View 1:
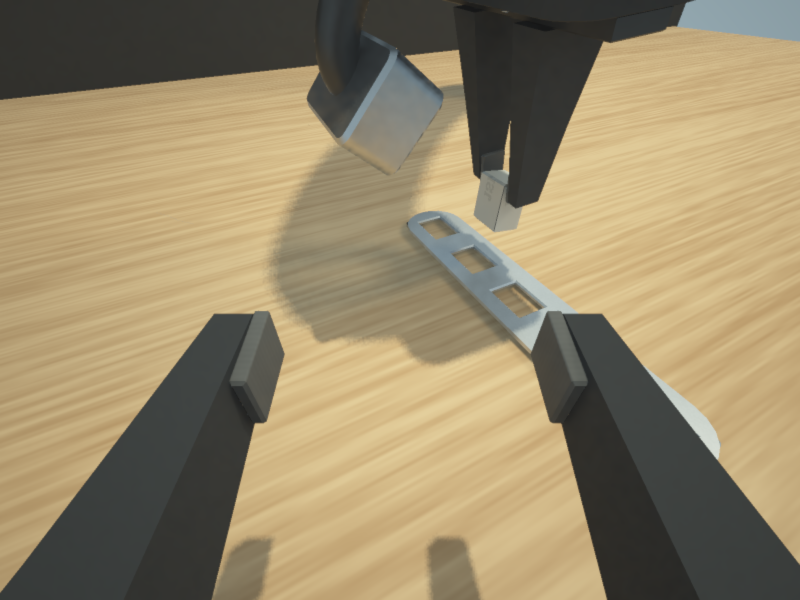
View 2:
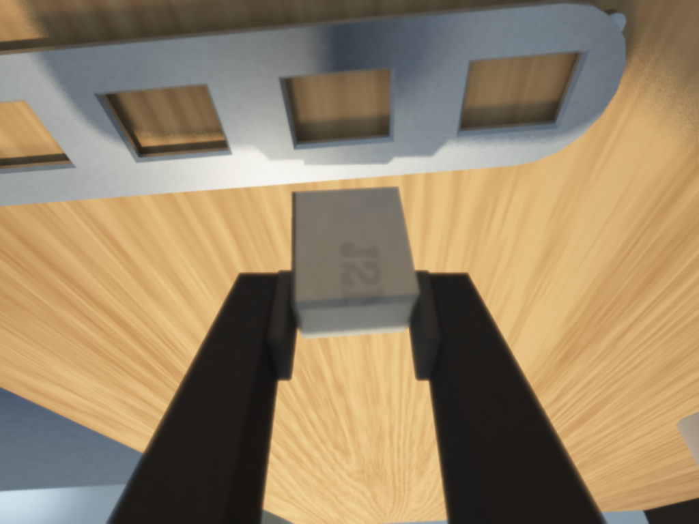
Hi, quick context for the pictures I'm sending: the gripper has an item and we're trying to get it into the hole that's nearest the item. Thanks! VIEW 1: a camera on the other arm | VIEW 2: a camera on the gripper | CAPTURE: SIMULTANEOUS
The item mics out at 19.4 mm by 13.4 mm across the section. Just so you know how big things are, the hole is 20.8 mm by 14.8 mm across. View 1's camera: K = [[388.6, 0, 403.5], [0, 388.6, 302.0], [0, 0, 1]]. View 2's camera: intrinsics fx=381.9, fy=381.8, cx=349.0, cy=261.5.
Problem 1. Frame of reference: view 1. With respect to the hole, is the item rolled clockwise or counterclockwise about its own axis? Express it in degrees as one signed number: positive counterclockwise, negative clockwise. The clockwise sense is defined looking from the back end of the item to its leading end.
-4
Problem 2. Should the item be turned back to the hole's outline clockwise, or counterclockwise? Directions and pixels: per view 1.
counterclockwise
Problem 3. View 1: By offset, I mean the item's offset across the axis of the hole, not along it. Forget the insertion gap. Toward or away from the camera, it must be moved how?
Toward the camera
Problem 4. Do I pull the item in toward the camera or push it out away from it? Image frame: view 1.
Pull it in toward the camera, 6.3 mm.
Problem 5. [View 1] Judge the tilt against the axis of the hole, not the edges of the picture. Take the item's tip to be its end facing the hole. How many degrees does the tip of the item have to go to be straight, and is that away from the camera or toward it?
6°, away from the camera
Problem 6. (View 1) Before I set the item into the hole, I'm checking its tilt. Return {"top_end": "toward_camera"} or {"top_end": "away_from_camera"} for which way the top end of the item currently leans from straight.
{"top_end": "away_from_camera"}
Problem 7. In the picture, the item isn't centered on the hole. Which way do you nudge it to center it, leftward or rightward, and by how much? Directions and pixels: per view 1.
Leftward, 7.9 mm
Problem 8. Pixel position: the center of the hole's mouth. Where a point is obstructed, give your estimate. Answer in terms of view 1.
(473,258)
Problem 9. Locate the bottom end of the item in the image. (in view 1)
(494,223)
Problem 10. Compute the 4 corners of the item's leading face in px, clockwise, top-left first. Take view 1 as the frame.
(475,217), (493,215), (513,229), (494,232)
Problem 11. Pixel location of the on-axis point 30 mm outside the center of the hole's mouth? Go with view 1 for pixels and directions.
(480,207)
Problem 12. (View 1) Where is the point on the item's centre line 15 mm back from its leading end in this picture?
(500,195)
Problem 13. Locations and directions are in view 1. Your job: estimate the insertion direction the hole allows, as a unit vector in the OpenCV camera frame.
[0.01, 0.75, 0.66]
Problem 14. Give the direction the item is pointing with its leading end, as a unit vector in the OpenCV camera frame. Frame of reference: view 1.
[-0.08, 0.80, 0.60]
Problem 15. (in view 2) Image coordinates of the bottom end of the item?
(345,209)
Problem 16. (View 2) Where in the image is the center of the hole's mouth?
(340,111)
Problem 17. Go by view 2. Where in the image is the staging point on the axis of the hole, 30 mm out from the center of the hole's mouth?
(344,212)
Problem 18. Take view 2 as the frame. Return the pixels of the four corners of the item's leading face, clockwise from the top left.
(297,191), (391,186), (386,224), (303,229)
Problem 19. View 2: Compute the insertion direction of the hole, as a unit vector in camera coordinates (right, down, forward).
[-0.04, -0.78, 0.63]
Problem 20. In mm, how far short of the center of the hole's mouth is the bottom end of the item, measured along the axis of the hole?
18.4 mm
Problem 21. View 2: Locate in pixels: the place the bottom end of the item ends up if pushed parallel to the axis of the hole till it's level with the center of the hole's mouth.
(342,153)
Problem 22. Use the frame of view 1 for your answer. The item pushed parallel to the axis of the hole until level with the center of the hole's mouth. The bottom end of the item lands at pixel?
(489,253)
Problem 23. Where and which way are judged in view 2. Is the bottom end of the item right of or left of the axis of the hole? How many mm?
0.2 mm right
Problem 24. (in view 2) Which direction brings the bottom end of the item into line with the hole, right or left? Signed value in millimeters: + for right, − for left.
-0.2
